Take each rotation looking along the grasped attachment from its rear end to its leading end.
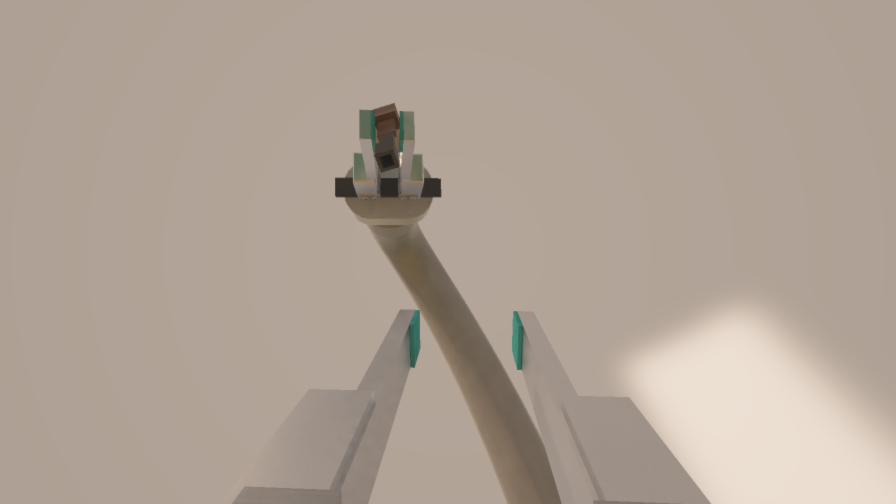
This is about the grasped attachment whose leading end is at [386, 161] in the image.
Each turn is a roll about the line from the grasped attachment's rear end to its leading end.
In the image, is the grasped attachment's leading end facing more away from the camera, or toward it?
toward

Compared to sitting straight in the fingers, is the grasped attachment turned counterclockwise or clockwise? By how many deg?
18° clockwise
